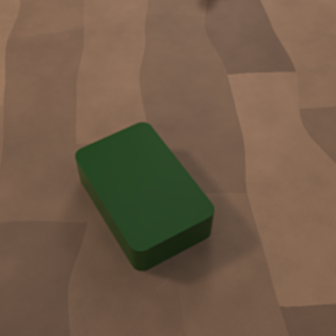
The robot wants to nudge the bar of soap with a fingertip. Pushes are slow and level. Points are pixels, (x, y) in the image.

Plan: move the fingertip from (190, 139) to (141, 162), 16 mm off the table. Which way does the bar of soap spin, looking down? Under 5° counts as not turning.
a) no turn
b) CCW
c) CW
b
